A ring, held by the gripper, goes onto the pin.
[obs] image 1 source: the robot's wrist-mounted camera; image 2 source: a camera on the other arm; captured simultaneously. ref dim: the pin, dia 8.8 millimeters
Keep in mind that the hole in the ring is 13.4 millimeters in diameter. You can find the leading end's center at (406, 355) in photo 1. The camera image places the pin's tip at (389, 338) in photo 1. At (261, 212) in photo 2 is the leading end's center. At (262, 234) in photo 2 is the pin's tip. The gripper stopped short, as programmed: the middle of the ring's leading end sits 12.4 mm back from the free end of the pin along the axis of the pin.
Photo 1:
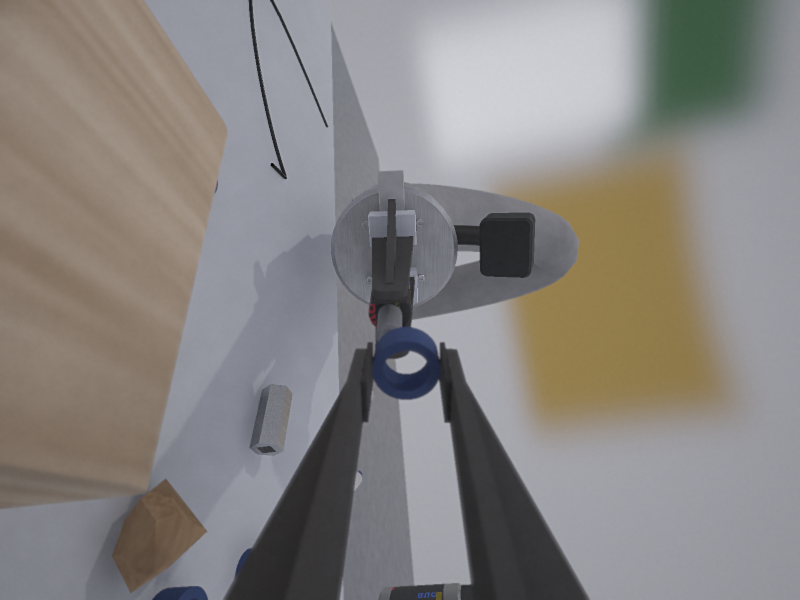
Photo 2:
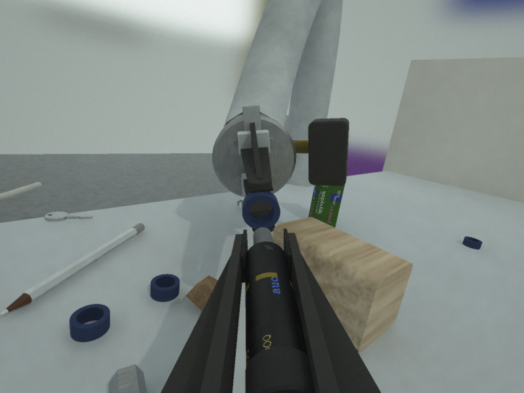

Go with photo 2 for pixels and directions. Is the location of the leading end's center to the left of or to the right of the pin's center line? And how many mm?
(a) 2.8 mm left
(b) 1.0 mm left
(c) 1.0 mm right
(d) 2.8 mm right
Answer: c
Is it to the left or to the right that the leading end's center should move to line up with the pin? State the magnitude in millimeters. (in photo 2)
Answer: left, 1.0 mm
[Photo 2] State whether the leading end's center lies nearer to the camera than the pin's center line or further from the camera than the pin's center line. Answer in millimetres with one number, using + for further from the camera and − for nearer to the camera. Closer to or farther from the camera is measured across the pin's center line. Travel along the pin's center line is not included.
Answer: -5.5
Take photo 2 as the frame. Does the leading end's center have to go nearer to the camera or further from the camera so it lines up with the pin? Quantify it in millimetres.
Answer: further, 5.5 mm
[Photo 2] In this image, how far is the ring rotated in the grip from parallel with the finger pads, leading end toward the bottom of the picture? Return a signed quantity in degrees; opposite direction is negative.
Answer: 0
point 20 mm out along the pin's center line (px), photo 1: (387, 370)
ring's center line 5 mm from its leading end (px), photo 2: (260, 209)
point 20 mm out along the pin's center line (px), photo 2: (259, 216)
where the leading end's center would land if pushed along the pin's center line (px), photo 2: (262, 224)
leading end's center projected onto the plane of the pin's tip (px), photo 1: (405, 336)
